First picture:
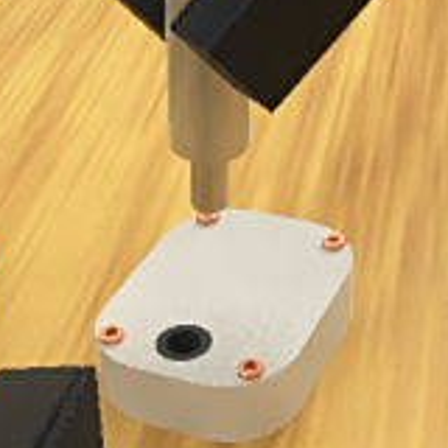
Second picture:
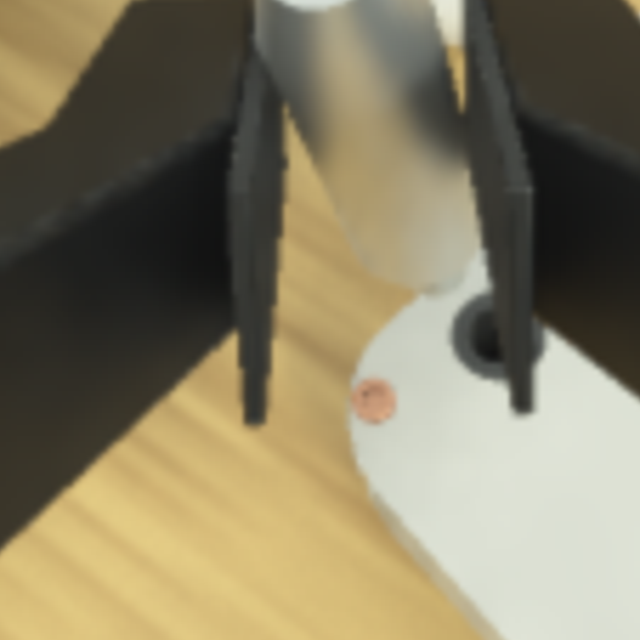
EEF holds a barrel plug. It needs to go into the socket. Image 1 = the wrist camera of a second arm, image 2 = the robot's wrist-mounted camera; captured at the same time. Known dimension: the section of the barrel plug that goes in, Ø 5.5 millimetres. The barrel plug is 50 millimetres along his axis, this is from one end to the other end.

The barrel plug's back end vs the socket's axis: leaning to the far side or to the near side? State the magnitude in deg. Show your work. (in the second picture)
If it were straight, the barrel plug would be seen about 26° from end-on
It's seen about 23° from end-on
Its back end leans 26 - 23 = 3° to the near side, so its tip points to the far side
Final answer: Near side, 3 degrees
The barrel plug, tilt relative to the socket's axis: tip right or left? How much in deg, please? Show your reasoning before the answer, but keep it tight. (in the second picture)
Tip at (436,269)
30 mm back along its center line: (376,107)
If it were straight, that would be at (398,81)
The difference has a component of 25.9 px left
At about 14.57 px/mm, that's 25.9 / 14.57 = 1.8 mm
Its back end leans asin(1.8 / 30) = 3° that way, so its tip points right
Final answer: Right, 3 degrees
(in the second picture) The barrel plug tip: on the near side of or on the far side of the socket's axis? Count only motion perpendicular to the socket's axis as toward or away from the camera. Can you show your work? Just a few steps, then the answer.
The second picture: tip at (436,269), socket at (498,335)
The first picture: tip at (209,207), socket at (183,342)
Let g be the gap along the axis, d the offset away from the second picture's camera, and s the offset to the right in the second picture
s ≈ -4.5 mm
In the second picture it looks 5.9 mm out along the axis: 0.4 g + 0.92 d + 0.03 s = 5.9
In the first picture it looks 19.4 mm out along the axis: 0.77 g - 0.27 d + 0.57 s = 19.4
Solving: g = 26.7 mm, d = -5.1 mm
Final answer: Near side
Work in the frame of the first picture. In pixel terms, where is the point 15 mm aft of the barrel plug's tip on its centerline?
(208,117)
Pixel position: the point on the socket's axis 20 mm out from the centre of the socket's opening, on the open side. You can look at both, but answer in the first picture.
(170,242)
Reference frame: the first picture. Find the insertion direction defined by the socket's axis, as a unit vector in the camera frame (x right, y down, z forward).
[0.05, 0.75, 0.66]
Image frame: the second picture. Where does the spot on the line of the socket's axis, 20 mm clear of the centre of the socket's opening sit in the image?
(486,244)
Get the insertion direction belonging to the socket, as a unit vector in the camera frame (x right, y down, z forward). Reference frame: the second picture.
[0.13, 0.56, 0.82]
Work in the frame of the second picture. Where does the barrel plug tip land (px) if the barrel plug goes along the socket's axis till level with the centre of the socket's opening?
(460,389)
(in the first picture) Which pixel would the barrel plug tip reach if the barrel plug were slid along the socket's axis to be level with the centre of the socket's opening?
(223,345)
